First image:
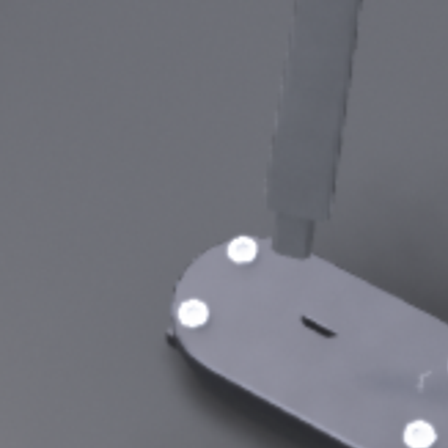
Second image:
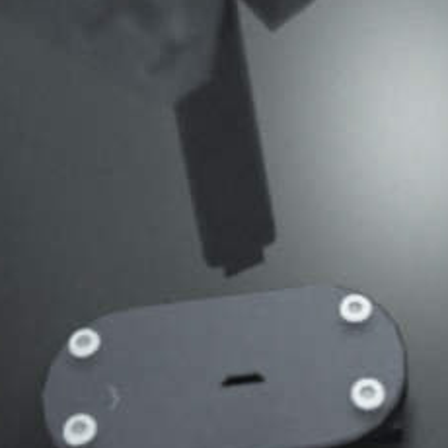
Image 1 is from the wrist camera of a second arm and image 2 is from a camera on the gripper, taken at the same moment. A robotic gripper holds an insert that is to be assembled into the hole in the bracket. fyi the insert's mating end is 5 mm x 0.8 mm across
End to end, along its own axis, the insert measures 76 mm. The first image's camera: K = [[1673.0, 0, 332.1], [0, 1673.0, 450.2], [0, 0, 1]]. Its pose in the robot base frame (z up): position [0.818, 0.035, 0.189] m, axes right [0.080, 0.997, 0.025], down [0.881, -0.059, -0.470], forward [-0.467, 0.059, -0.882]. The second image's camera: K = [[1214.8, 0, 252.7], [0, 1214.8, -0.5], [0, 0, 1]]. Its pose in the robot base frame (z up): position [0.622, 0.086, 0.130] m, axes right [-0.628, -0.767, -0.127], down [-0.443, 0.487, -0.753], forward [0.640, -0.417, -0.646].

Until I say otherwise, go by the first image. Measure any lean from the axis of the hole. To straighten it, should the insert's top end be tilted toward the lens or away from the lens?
Toward the lens, 16 degrees.

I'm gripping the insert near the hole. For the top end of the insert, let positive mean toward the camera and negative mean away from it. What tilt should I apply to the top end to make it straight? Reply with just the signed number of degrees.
16

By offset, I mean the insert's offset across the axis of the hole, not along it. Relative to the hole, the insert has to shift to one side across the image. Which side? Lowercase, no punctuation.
right

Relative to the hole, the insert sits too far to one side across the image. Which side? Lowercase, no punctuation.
left

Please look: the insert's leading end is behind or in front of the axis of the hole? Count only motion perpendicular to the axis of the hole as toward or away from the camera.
in front

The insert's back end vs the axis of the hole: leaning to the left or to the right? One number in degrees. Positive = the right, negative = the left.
6

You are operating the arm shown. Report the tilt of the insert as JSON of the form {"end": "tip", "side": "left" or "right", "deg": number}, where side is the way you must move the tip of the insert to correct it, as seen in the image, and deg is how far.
{"end": "tip", "side": "right", "deg": 6}

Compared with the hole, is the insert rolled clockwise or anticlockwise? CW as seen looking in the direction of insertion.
anticlockwise

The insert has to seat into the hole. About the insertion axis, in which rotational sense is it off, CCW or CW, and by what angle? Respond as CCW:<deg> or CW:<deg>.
CCW:19

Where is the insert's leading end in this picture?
x=289, y=255

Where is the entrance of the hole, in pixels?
x=318, y=327

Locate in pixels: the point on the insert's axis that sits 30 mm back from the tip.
x=321, y=47

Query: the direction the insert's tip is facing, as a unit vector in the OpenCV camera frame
[-0.14, 0.69, 0.71]

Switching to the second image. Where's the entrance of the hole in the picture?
x=242, y=379

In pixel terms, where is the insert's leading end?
x=244, y=267

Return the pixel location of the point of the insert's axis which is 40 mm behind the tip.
x=214, y=106

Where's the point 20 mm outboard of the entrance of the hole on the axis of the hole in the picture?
x=218, y=281

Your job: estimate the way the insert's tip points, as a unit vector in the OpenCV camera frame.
[0.06, 0.54, 0.84]

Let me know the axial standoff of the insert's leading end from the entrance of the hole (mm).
18.2 mm

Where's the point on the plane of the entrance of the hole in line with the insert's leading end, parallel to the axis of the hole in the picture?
x=263, y=356

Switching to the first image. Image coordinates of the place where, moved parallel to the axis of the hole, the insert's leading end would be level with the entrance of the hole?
x=289, y=333

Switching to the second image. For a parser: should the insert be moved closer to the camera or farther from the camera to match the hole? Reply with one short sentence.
It should be moved closer to the camera.
